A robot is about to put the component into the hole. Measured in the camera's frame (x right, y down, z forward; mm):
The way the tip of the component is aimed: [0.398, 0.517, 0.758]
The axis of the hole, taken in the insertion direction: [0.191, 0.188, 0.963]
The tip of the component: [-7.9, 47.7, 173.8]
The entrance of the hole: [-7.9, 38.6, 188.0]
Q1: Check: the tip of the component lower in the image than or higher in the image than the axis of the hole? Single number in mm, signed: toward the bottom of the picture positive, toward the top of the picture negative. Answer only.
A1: 12
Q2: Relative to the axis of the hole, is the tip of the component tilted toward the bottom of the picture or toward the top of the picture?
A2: Down
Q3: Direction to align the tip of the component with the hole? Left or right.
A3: Left
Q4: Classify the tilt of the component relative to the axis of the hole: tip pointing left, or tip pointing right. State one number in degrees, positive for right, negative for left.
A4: 13
